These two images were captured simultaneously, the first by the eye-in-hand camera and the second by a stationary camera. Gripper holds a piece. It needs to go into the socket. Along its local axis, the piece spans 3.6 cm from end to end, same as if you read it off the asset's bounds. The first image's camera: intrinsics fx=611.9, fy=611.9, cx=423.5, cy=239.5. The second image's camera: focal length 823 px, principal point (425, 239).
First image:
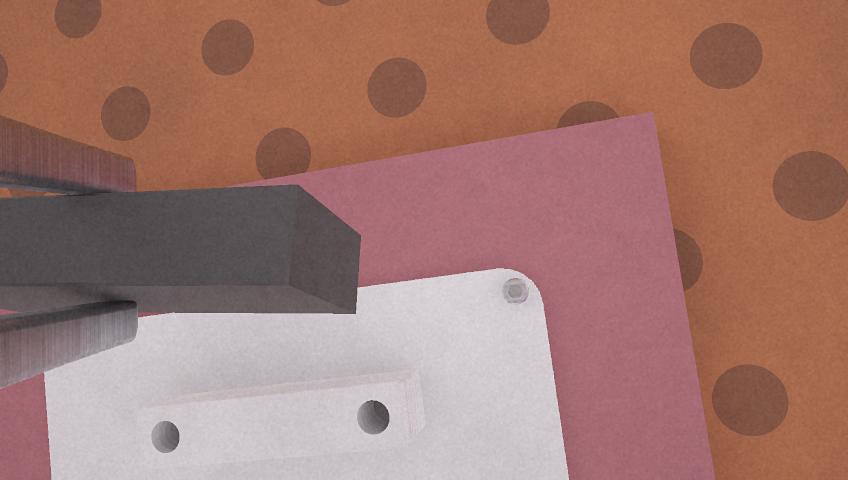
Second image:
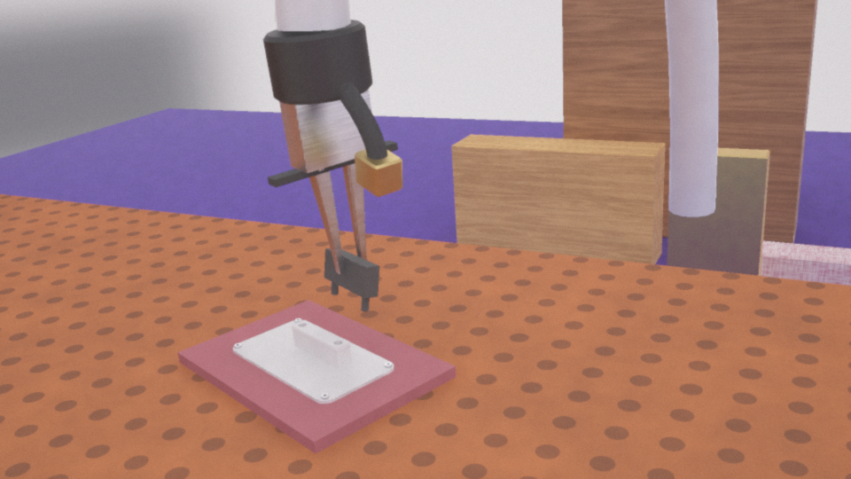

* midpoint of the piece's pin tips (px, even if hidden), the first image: (221, 289)
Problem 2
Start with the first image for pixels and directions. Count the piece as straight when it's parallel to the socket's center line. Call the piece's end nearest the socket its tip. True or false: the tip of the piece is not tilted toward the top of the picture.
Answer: True
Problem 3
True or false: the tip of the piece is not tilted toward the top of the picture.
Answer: True
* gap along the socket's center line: 16.6 mm
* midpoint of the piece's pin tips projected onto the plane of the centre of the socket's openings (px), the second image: (351, 321)
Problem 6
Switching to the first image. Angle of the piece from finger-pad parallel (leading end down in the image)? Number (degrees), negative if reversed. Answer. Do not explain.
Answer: 14.4
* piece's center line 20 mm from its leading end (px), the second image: (350, 277)
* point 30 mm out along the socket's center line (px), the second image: (315, 297)
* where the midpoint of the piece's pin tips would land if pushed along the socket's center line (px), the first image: (262, 288)
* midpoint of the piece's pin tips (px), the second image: (349, 302)
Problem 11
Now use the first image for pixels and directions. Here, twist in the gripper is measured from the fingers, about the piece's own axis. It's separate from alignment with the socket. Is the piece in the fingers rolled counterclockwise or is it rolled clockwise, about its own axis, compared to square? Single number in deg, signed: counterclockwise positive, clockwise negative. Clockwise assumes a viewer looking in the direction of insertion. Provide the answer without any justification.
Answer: 0.3
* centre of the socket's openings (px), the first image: (265, 427)
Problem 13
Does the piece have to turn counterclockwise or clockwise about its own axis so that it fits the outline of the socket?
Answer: counterclockwise
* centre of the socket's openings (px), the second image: (320, 333)
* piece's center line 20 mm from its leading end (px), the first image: (150, 266)
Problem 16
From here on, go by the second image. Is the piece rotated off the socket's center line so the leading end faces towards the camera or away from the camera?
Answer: towards
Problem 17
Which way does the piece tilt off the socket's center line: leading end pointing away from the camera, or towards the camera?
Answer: towards
